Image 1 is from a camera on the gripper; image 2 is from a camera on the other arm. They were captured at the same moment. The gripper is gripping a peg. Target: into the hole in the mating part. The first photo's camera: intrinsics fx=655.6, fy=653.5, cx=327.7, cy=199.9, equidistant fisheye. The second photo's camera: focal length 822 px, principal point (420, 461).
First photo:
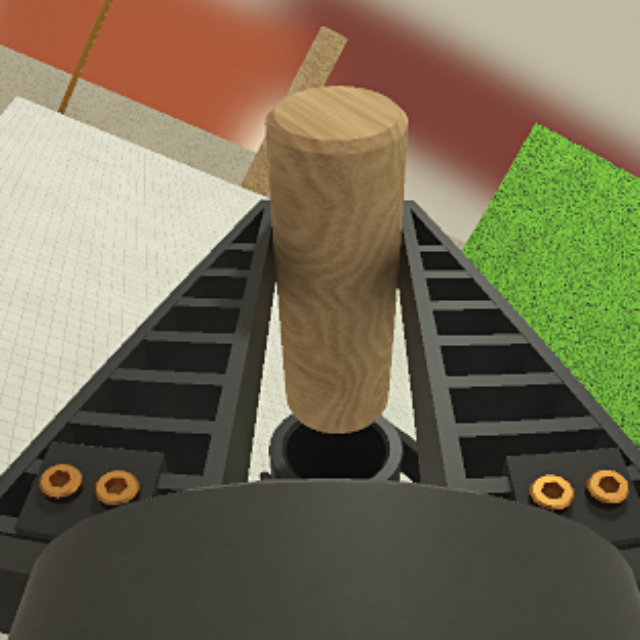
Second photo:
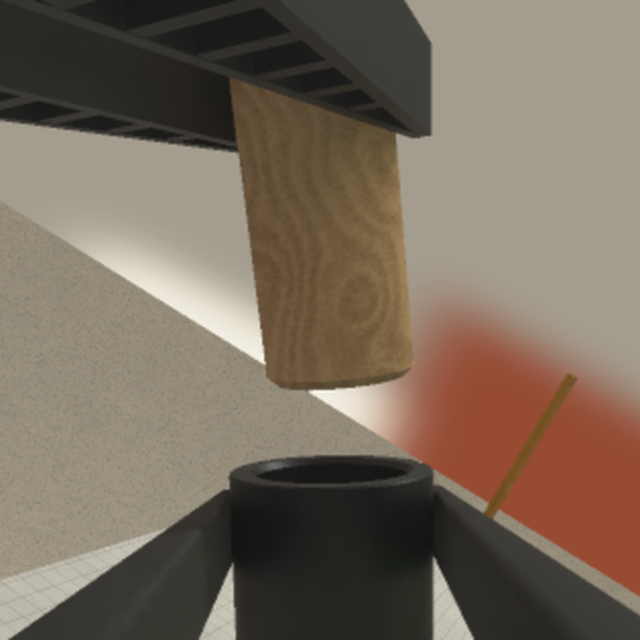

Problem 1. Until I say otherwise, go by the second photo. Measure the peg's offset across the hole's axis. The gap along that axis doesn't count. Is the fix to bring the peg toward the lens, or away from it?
Toward the lens, 2.6 mm.
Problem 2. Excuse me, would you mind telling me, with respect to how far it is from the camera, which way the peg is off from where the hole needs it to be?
Too far from the camera
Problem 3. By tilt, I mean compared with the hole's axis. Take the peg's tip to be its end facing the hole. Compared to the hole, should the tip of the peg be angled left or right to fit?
Left.
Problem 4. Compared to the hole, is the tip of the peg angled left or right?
Right.
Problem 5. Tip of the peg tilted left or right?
Right
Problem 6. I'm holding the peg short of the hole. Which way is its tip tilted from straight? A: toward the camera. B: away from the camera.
B
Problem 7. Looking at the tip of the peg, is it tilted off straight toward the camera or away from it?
Away
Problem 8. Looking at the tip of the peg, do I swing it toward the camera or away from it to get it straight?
Toward
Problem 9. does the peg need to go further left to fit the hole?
yes
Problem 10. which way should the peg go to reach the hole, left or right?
left
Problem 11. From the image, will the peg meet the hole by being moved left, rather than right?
Yes
